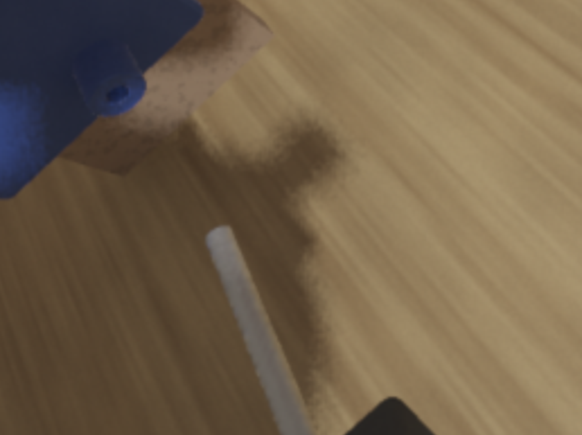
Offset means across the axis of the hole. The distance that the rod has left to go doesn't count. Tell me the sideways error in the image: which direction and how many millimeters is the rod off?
Right, 4.0 mm
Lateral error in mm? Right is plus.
4.0 mm
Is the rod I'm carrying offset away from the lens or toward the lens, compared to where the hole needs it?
It's offset toward the lens.
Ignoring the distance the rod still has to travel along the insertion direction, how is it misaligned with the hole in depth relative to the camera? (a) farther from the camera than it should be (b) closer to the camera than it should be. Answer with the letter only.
b
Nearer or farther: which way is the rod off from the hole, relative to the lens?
Nearer
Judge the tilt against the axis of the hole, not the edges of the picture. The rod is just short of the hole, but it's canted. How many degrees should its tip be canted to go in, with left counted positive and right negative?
+5°
